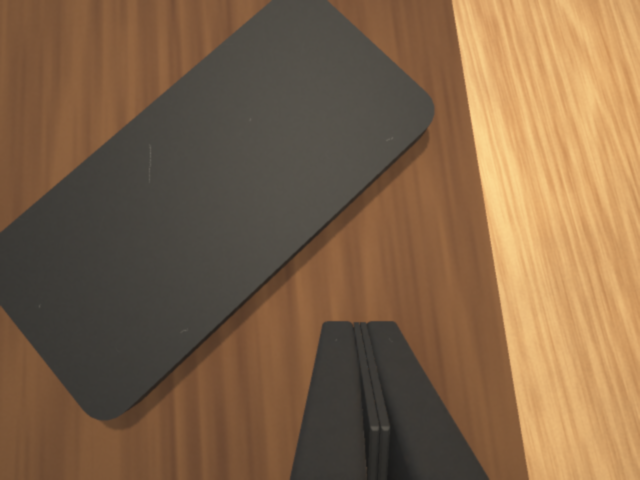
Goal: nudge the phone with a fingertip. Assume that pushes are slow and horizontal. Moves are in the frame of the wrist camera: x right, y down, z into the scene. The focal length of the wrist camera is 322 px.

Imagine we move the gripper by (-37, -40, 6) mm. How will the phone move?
It slides along with almost no turn.
